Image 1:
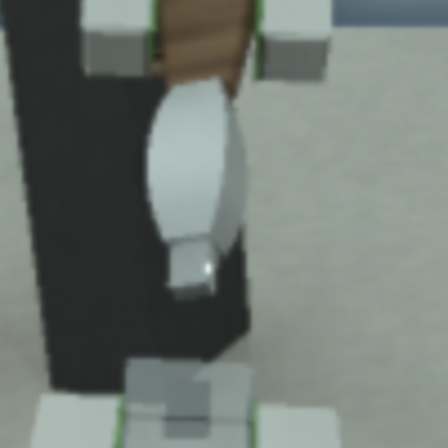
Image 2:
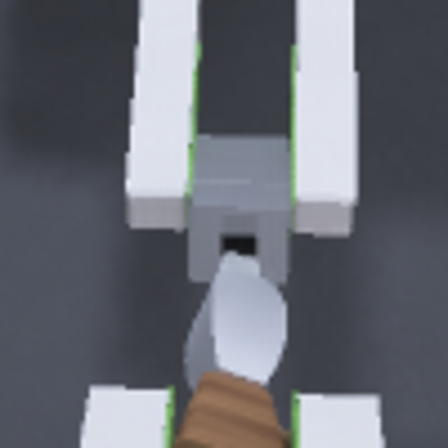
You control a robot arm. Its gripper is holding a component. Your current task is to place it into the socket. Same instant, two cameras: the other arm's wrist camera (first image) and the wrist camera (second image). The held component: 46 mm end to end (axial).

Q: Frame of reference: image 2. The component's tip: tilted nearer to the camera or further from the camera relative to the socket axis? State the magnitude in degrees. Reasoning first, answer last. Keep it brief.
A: If it were straight, the component would be seen about 31° from end-on
It's seen about 31° from end-on
Its back end leans 31 - 31 = 0°
Answer: 0°
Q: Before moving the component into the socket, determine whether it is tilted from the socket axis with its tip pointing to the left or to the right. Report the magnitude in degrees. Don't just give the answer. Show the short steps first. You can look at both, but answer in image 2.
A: Tip at [239, 265]
30 mm back along its center line: [233, 391]
If it were straight, that would be at [234, 391]
The difference has a component of 1.2 px to the left
At about 8.25 px/mm, that's 1.2 / 8.25 = 0.1 mm
Its back end leans asin(0.1 / 30) = 0° that way
Answer: 0°
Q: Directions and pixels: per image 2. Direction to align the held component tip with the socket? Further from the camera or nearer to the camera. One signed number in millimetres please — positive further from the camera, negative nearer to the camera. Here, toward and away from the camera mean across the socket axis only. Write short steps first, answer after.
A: Image 2: tip at [239, 265], socket at [238, 245]
Image 1: tip at [191, 291], socket at [188, 386]
Let g be the gap along the axis, d the offset away from image 2's camera, and s the offset to the right in image 2
s ≈ 0.2 mm
In image 2 it looks 2.7 mm out along the axis: 0.5 g + 0.87 d = 2.7
In image 1 it looks 11.6 mm out along the axis: 0.89 g - 0.46 d = 11.6
Solving: g = 11.3 mm, d = -3.4 mm
Answer: 3.4
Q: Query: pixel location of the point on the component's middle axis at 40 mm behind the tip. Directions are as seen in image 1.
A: [206, 40]
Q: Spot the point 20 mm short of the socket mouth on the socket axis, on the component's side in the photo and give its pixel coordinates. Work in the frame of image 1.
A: [195, 246]
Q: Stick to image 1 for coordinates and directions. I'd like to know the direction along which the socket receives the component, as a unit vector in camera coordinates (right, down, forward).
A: [-0.06, 0.86, -0.50]
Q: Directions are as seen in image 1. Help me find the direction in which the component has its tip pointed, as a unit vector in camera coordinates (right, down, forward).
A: [-0.07, 0.86, -0.50]
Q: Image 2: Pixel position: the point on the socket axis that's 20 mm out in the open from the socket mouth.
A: [235, 319]
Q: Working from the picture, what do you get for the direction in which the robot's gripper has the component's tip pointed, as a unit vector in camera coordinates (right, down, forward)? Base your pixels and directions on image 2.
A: [0.06, -0.54, 0.84]
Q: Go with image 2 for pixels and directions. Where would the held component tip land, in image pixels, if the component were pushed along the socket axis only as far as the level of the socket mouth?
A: [241, 225]
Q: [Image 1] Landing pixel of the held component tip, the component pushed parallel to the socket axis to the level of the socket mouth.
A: [187, 372]
